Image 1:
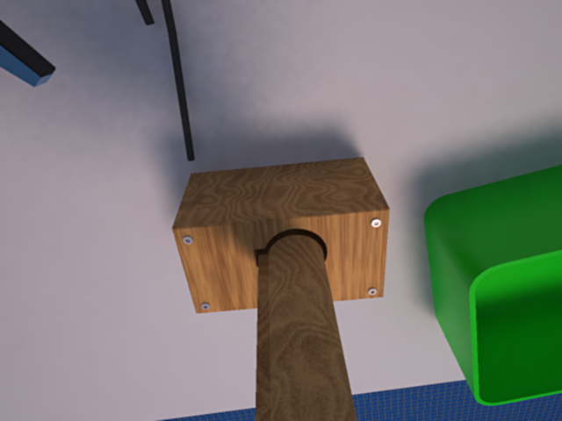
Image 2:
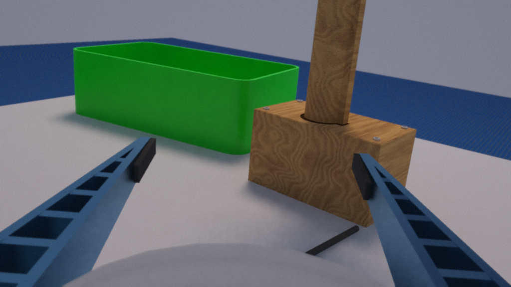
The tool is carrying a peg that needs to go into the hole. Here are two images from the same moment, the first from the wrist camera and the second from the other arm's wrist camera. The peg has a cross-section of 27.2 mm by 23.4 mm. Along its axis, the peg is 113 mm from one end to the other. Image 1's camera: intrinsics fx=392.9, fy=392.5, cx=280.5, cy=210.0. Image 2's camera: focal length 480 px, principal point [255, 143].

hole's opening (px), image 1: [295, 254]
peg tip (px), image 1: [295, 257]
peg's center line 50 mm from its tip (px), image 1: [306, 357]
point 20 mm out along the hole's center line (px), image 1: [299, 287]
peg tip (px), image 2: [323, 117]
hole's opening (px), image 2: [321, 118]
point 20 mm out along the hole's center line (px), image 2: [326, 86]
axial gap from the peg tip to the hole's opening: 0.2 mm
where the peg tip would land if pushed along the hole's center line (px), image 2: [323, 117]
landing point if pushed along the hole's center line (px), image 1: [295, 257]

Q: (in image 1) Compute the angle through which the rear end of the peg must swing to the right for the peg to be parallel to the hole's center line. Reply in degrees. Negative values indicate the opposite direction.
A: 0

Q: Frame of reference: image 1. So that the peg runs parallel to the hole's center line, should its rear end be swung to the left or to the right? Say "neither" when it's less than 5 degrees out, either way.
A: neither

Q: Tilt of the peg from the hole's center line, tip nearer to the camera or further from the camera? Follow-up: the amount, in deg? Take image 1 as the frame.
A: 0 degrees

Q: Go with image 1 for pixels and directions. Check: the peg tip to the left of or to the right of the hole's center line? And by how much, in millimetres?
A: left, 0.2 mm

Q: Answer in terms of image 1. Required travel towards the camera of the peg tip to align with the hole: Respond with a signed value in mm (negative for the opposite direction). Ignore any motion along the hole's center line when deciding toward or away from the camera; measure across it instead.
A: 1.4

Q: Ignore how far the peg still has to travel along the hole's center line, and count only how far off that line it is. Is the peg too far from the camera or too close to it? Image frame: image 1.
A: Too far from the camera, by 1.4 mm.
